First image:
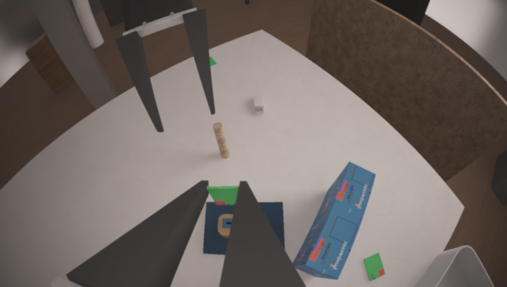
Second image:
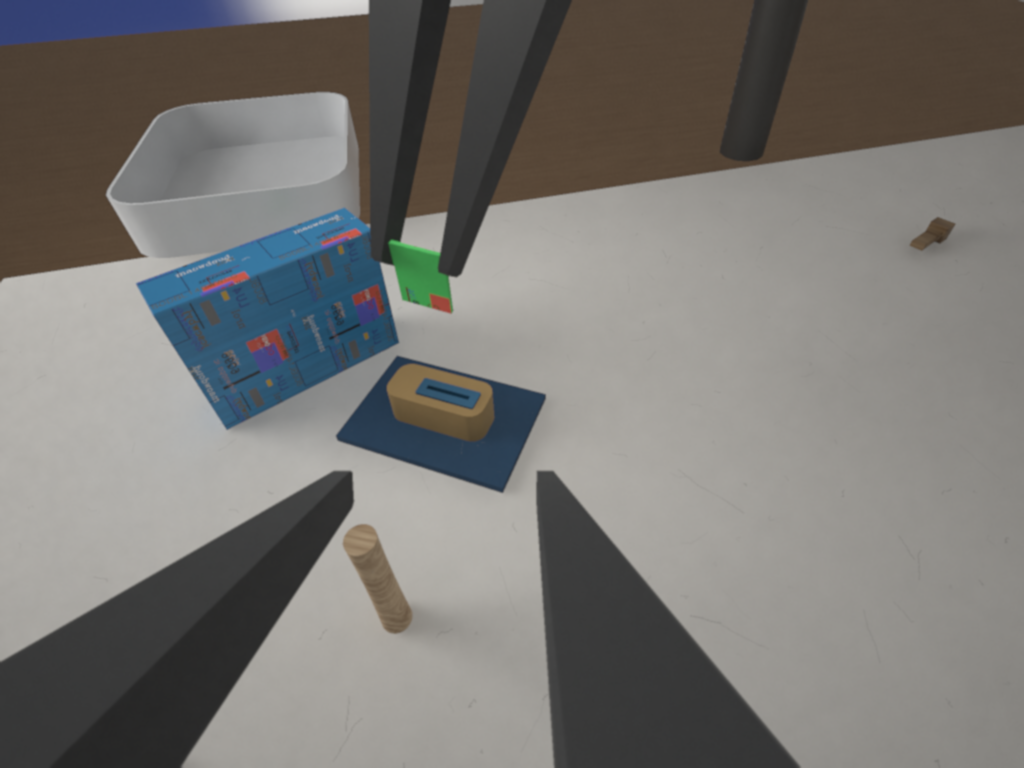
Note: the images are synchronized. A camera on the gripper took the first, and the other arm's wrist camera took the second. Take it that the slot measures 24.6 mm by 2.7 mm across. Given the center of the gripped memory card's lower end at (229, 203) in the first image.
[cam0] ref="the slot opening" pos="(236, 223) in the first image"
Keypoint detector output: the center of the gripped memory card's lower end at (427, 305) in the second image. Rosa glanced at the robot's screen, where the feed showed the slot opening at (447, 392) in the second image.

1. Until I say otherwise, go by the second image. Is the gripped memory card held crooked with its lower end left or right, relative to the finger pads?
left
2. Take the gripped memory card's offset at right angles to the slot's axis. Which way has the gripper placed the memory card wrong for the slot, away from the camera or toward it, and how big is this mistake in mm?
Toward the camera, 4 mm.
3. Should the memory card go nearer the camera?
No
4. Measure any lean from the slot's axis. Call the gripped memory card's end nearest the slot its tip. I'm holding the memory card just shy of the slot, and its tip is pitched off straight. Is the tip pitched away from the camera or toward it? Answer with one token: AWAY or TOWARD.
AWAY
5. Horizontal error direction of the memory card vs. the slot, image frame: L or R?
L
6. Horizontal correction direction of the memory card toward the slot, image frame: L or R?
R
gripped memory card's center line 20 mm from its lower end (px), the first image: (225, 194)
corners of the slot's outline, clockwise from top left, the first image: (226, 221), (247, 222), (247, 224), (226, 224)
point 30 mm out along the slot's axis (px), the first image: (234, 217)
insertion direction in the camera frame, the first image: [0.03, 0.54, 0.84]
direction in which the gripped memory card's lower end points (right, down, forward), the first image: [0.09, 0.62, 0.78]
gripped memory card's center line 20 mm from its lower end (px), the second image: (421, 271)
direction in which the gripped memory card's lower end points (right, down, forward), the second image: [0.00, 0.61, 0.80]
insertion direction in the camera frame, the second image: [0.02, 0.70, 0.71]
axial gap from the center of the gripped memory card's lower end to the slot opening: 62 mm
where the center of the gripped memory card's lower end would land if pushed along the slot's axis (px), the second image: (444, 399)
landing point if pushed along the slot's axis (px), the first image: (236, 218)
